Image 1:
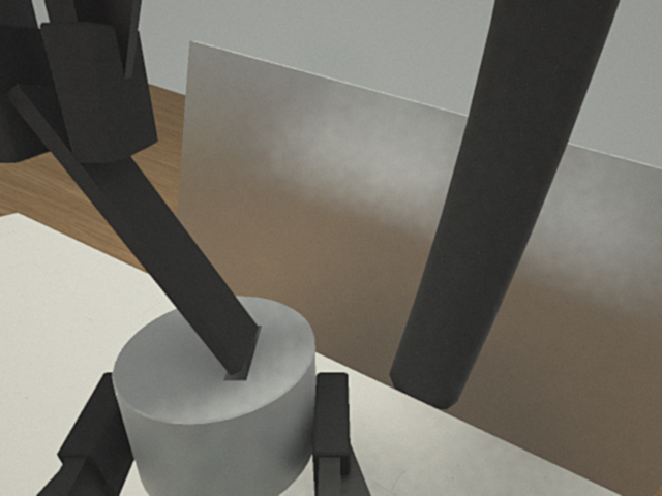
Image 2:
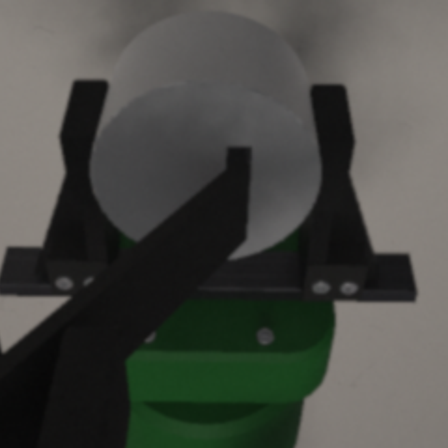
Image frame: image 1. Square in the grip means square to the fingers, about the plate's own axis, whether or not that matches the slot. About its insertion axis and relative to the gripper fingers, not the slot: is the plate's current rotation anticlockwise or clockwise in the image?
clockwise

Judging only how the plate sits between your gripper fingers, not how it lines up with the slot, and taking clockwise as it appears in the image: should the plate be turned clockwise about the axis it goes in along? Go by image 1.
No

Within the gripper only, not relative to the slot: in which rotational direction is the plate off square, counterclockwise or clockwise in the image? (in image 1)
Clockwise

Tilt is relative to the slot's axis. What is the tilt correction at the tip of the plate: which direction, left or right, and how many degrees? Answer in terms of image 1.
Left, 29°

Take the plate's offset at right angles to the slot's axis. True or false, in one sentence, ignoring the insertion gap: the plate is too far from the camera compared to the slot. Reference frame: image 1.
False, it is not too far from the camera.

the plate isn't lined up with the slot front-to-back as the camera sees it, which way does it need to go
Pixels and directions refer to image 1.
back, away from the camera

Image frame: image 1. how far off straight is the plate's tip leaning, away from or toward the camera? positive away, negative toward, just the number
-16°
